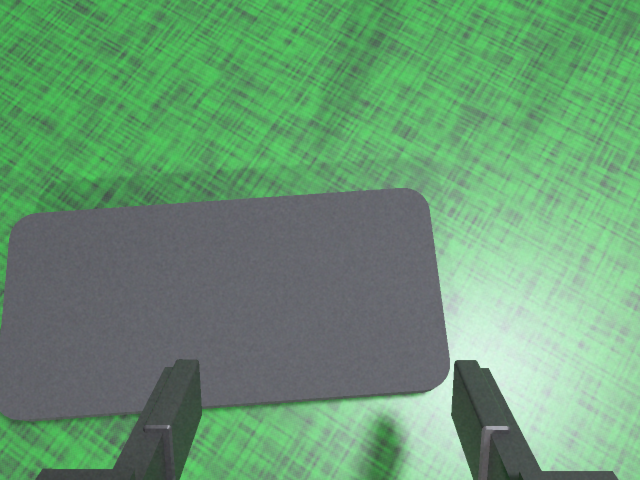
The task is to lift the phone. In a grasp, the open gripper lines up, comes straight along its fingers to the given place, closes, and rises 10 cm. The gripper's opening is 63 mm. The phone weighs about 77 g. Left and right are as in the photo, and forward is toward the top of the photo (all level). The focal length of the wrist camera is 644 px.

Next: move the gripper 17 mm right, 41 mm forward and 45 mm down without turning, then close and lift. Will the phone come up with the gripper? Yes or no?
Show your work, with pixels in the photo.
Open fingertips: (283, 278) and (470, 278)
Their height above the table: 13 mm
Way in: a finger hits the phone at (269, 298).
Answer: No
